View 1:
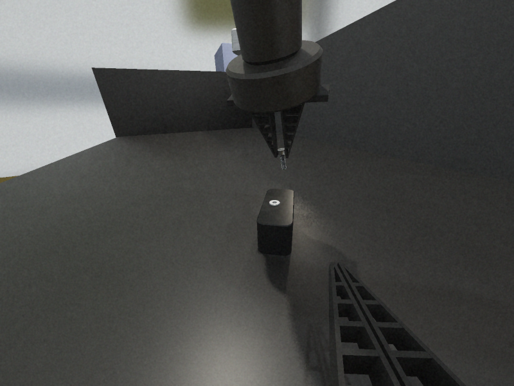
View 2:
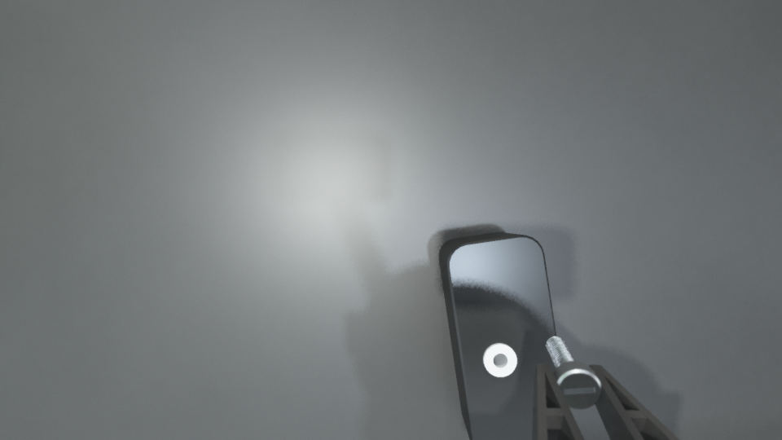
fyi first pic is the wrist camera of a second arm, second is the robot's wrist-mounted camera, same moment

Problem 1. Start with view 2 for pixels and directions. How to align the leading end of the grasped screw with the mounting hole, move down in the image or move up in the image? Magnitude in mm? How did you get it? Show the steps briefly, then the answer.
Tip at [555, 344], mounting hole at [500, 360]
Gap along the axis ≈ 41.9 mm
Pushed straight in, it lands at [518, 314]
Its miss has a component of 45.9 px up in the image
Scale that way ≈ 2.34 px/mm
Offset = 45.9 / 2.34 = 19.6 mm
Answer: Down, 19.6 mm
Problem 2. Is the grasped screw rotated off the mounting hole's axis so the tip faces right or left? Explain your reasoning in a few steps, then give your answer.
Tip at [555, 344]
20 mm back along its center line: [572, 377]
If it were straight, that would be at [582, 366]
The difference has a component of 9.5 px left
At about 3.66 px/mm, that's 9.5 / 3.66 = 2.6 mm
Its rear end leans asin(2.6 / 20) = 7° that way, so its tip points right
Answer: Right
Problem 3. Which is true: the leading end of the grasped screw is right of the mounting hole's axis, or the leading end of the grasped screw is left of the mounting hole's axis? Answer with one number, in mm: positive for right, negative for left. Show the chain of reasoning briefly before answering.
Tip at [555, 344], mounting hole at [500, 360]
Gap along the axis ≈ 41.9 mm
Pushed straight in, it lands at [518, 314]
Its miss has a component of 18.5 px right
Scale that way ≈ 2.36 px/mm
Offset = 18.5 / 2.36 = 7.8 mm
Answer: 7.8
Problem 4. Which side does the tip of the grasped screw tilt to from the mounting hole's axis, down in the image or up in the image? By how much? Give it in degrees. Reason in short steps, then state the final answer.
Tip at [555, 344]
20 mm back along its center line: [572, 377]
If it were straight, that would be at [582, 366]
The difference has a component of 11.1 px down in the image
At about 3.61 px/mm, that's 11.1 / 3.61 = 3.1 mm
Its rear end leans asin(3.1 / 20) = 9° that way, so its tip points up in the image
Answer: Up, 9°
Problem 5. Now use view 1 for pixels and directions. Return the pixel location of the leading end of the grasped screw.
[284, 168]
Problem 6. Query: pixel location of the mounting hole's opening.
[274, 202]
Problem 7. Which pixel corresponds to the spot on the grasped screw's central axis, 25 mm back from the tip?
[281, 150]
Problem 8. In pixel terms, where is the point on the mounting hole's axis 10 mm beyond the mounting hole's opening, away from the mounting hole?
[274, 195]
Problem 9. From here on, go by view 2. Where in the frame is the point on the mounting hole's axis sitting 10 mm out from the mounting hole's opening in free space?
[506, 369]
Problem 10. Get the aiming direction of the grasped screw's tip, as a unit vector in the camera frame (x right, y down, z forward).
[0.16, -0.15, 0.98]
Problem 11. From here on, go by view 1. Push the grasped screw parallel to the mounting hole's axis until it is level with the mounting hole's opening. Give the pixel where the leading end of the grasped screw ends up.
[283, 197]
